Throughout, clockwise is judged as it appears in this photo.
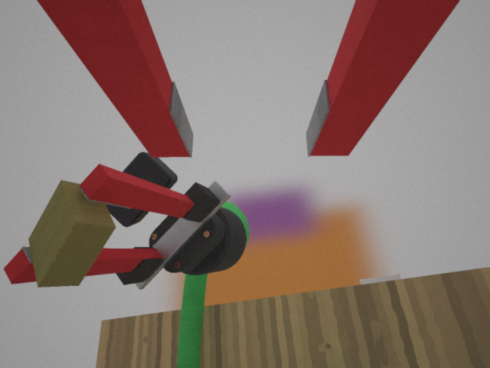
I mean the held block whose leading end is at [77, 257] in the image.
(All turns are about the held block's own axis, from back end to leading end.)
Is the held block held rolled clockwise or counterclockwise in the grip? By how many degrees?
12° counterclockwise
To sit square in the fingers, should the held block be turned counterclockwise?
no
